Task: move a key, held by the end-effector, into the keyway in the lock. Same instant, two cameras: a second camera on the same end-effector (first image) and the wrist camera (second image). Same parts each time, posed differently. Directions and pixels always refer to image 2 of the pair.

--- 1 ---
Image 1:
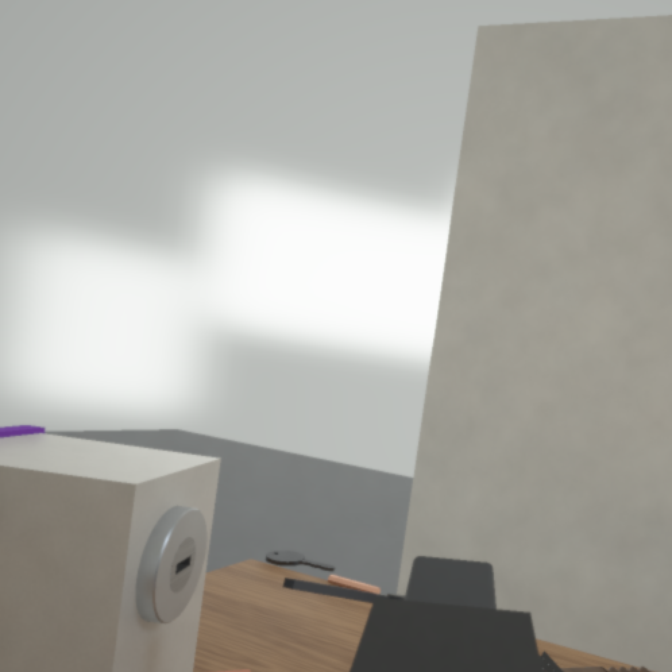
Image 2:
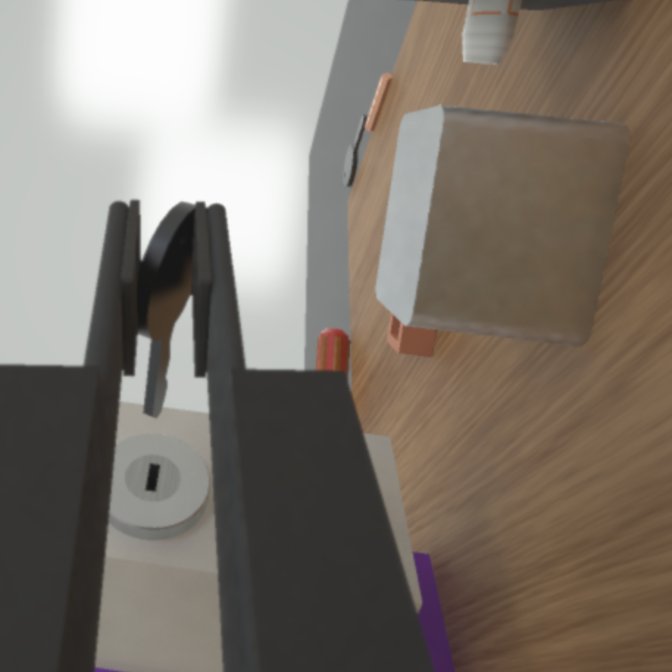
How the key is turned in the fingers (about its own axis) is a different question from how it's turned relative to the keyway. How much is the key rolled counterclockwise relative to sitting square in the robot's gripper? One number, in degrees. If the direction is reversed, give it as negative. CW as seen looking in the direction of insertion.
-24.7
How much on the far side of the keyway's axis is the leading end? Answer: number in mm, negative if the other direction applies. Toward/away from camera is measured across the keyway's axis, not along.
-3.5
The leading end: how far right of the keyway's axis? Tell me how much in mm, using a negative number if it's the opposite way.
-0.6
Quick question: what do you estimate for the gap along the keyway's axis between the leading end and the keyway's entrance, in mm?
26.3

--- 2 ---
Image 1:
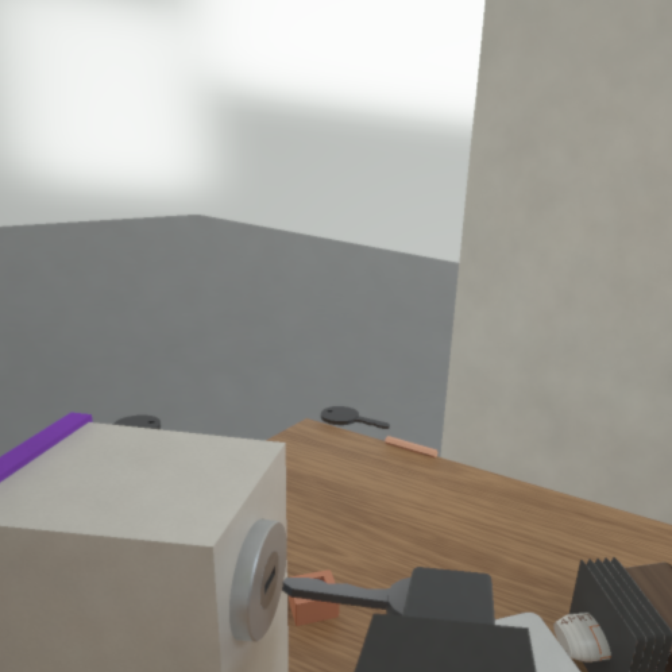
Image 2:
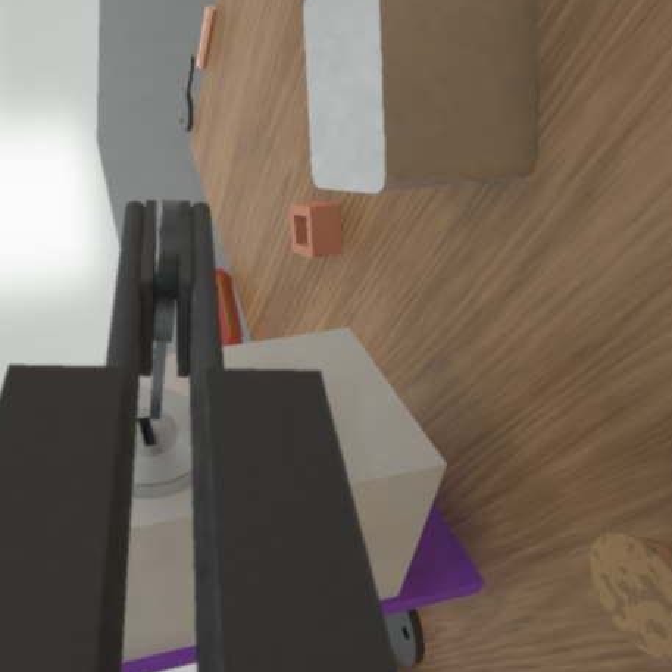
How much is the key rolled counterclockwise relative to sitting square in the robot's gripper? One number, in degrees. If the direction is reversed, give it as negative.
0.0
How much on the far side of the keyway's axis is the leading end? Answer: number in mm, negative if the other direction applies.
1.7
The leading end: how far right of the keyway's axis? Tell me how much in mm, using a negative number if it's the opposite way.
1.6
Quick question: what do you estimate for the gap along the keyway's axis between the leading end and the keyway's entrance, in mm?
2.9

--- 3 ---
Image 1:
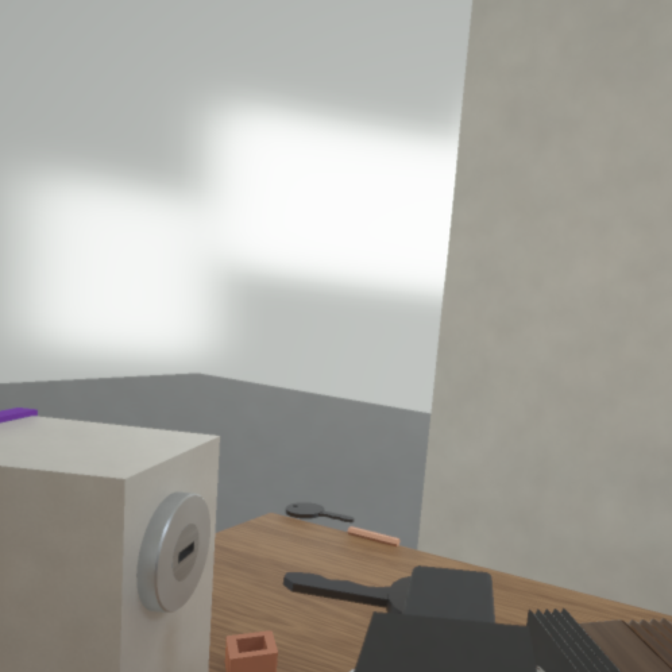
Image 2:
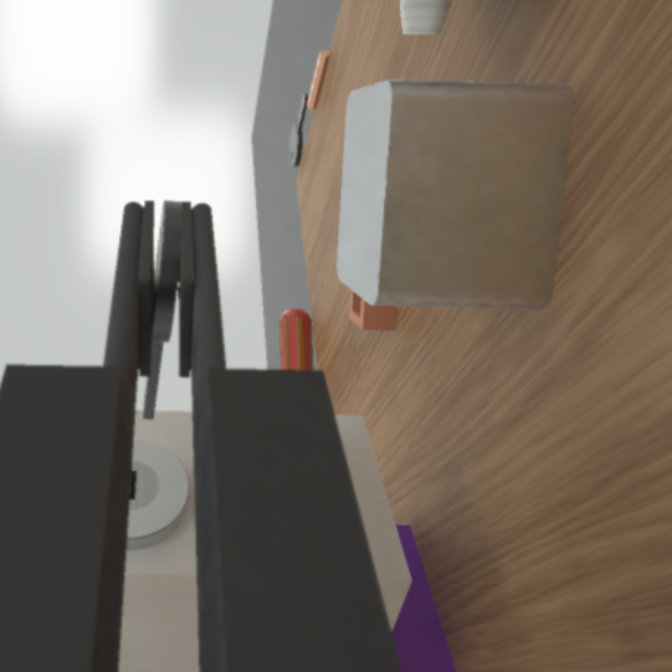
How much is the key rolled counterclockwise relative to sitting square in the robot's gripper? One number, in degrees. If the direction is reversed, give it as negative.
0.1
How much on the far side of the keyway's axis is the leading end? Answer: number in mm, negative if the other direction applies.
-0.3
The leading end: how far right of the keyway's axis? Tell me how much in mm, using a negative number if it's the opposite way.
4.1
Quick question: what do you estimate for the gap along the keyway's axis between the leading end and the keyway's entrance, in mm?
24.1
